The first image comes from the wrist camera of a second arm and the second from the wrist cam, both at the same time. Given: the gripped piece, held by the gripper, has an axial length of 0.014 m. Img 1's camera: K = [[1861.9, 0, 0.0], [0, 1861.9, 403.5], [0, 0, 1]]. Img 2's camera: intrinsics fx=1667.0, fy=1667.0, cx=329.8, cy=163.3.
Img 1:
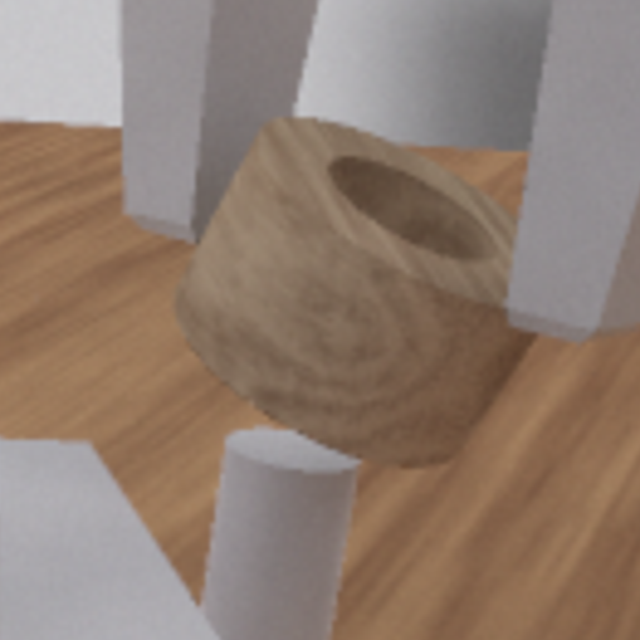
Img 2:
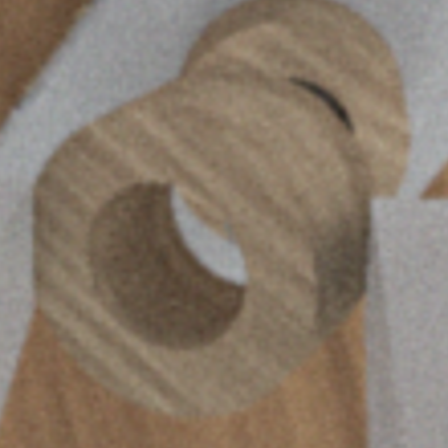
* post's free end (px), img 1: (293, 449)
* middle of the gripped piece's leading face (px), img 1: (318, 366)
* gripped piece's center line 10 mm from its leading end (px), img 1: (384, 254)
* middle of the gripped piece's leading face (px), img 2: (245, 208)
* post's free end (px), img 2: (283, 214)
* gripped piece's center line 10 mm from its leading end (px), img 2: (189, 249)
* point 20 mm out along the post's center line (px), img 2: (277, 308)
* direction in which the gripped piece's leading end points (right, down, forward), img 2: [0.38, -0.28, 0.88]
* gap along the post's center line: 7.9 mm
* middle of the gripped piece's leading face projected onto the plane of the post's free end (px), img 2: (249, 176)
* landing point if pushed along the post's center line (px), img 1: (302, 467)
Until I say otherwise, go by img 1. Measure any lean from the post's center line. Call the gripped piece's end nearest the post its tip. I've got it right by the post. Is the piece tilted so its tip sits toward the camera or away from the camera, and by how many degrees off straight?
Tip away from the camera, 12°
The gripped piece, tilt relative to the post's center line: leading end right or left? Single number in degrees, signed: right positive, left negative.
-19
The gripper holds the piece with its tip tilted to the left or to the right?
The tip is tilted to the left.
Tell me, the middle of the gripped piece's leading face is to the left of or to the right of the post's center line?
right
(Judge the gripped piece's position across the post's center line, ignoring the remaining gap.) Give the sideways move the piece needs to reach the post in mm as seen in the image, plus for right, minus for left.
-0.9 mm
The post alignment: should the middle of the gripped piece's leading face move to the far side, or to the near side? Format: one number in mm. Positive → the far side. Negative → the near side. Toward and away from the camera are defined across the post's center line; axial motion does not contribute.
4.4
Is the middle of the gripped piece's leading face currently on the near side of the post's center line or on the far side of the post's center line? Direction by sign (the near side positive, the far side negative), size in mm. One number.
4.4
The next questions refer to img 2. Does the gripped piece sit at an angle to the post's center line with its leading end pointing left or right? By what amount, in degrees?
right, 22°
